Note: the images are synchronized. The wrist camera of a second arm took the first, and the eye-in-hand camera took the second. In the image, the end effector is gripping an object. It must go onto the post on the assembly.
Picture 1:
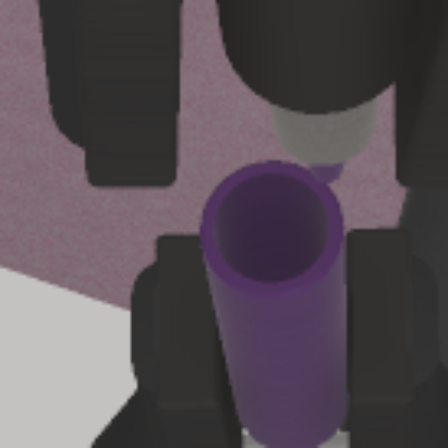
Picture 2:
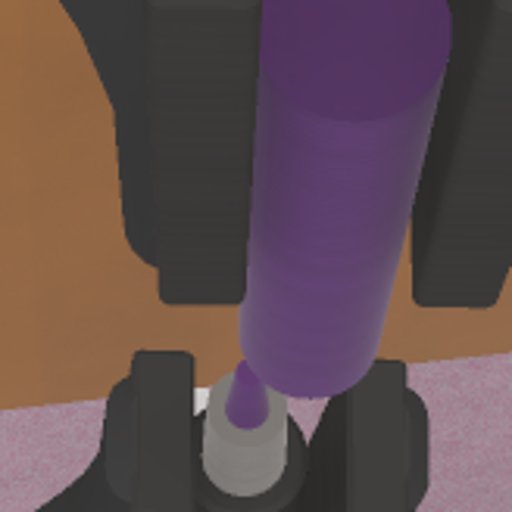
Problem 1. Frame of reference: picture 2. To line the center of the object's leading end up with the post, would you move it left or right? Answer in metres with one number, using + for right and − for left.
-0.004
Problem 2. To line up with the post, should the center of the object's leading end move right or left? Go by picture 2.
Left
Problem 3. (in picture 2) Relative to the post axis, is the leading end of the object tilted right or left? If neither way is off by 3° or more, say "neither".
neither
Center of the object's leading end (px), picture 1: (271, 227)
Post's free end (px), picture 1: (326, 167)
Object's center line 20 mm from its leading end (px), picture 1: (282, 317)
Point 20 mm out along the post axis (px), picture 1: (331, 270)
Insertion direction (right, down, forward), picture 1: [-0.08, -0.17, -0.98]
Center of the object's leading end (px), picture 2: (309, 333)
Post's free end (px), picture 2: (249, 372)
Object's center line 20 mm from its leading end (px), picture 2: (326, 216)
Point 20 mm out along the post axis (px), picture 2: (256, 268)
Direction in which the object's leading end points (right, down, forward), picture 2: [-0.03, 0.15, 0.99]
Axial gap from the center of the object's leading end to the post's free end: 0.010 m
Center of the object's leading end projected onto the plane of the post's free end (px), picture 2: (302, 378)
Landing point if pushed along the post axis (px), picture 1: (265, 176)
